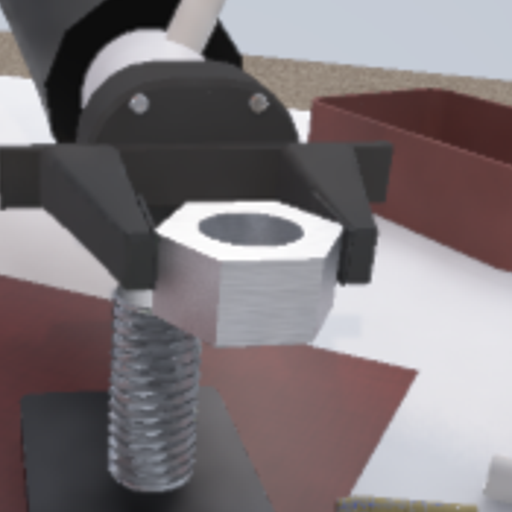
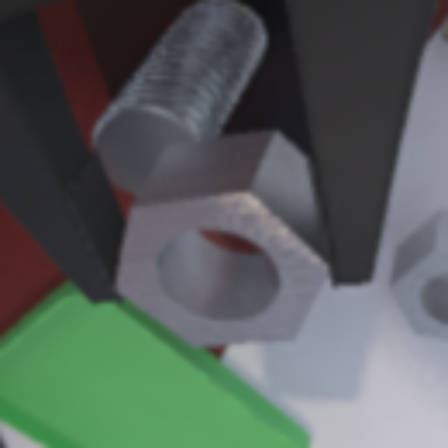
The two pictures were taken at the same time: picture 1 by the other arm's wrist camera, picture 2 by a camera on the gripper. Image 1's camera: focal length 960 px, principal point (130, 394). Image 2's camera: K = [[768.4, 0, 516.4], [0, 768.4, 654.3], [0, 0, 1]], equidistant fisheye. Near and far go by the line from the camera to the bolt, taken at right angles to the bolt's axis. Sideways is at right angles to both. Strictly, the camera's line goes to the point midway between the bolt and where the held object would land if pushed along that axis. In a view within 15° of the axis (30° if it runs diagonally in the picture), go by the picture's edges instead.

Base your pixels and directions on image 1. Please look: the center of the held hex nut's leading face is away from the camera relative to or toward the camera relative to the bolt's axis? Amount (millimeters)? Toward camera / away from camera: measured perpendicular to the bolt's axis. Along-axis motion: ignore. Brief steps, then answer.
Image 1: leading end at (243, 310), bolt at (158, 291)
Image 2: leading end at (243, 211), bolt at (143, 154)
Let g be the gap along the axis, d the offset away from image 1's camera, and s the offset to the right in image 1
s ≈ 20.9 mm
In image 1 it looks -3.8 mm out along the axis: 0.92 g + 0.38 d - 0.02 s = -3.8
In image 2 it looks 1.0 mm out along the axis: 0.64 g - 0.66 d - 0.39 s = 1.0
Solving: g = 1.5 mm, d = -12.4 mm
Final answer: 12.4 mm toward

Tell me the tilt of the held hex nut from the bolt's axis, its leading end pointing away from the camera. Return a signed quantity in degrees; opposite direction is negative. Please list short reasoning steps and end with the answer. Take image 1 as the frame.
Leading end at (243, 310)
20 mm back along its center line: (250, 230)
If it were straight, that would be at (250, 230)
The difference has a component of 0.2 px toward the camera
At about 1.43 px/mm, that's 0.2 / 1.43 = 0.1 mm
Its tail end leans asin(0.1 / 20) = 0° that way
Final answer: 0

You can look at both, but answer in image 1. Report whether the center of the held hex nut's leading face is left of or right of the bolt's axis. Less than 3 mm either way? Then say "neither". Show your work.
Leading end at (243, 310), bolt at (158, 291)
Gap along the axis ≈ 1.4 mm
Pushed straight on, it lands at (242, 316)
Its miss has a component of 85.5 px right
Scale that way ≈ 4.09 px/mm
Offset = 85.5 / 4.09 = 20.9 mm
Final answer: Right

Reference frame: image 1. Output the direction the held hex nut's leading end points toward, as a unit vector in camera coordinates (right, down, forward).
[-0.02, 0.87, 0.48]

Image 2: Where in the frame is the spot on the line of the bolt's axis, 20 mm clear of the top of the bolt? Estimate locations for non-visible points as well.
(108, 215)

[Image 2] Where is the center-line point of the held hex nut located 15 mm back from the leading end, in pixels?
(224, 258)

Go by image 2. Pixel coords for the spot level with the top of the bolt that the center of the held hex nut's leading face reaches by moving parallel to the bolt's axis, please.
(245, 207)
